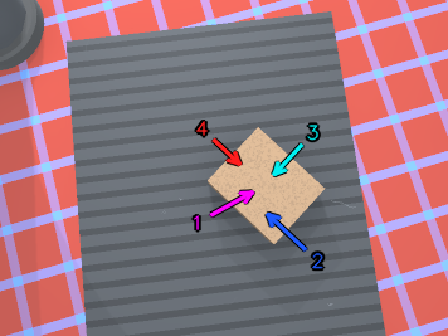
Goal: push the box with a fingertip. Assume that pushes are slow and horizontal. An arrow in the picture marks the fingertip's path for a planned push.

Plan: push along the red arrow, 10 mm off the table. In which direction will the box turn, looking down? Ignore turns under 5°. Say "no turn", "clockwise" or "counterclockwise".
no turn
